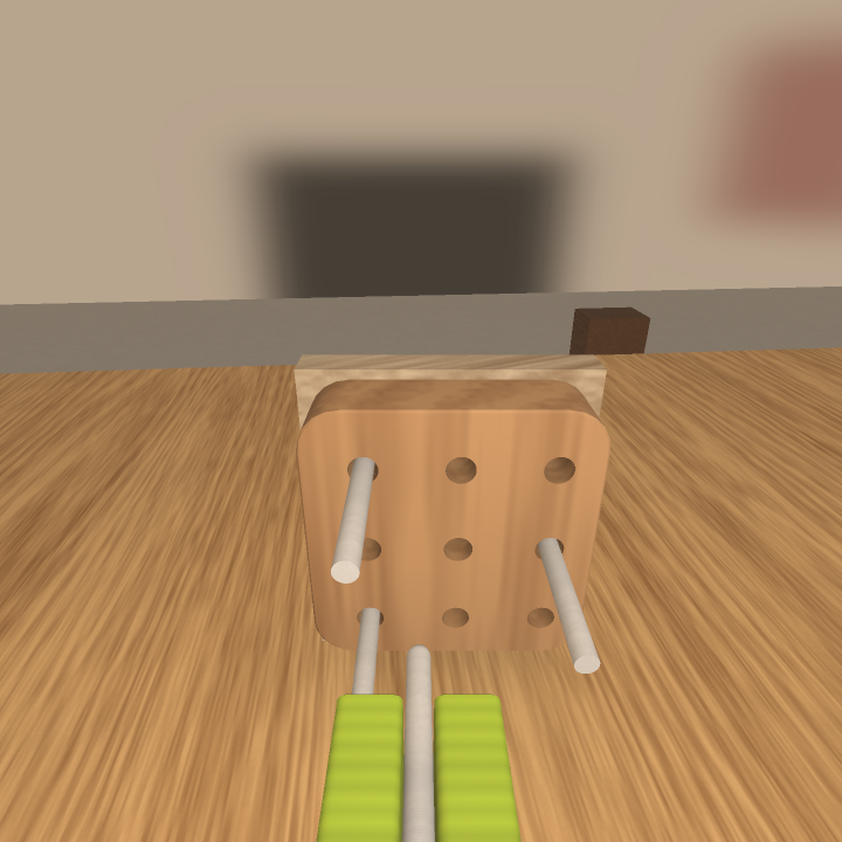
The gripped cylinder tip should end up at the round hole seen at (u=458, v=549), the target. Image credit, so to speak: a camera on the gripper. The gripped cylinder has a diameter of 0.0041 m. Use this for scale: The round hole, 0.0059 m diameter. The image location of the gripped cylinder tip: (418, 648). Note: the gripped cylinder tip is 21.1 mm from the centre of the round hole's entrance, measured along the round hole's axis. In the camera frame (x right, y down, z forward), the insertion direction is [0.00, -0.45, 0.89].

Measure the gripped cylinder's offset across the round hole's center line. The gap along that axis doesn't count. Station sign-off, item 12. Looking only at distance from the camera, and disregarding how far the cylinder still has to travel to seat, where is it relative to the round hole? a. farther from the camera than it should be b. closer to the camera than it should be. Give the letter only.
a

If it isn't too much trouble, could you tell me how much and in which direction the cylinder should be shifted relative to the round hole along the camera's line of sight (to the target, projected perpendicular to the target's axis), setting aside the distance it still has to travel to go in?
4.3 mm toward the camera

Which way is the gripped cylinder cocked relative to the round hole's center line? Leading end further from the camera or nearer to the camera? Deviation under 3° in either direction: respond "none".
none

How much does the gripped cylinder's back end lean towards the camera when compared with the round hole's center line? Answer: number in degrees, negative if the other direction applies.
0
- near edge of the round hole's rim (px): (457, 537)
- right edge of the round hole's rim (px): (472, 548)
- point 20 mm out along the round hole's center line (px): (465, 622)
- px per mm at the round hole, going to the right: 4.9
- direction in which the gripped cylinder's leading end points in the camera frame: [0.00, -0.45, 0.89]
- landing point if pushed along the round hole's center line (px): (418, 568)
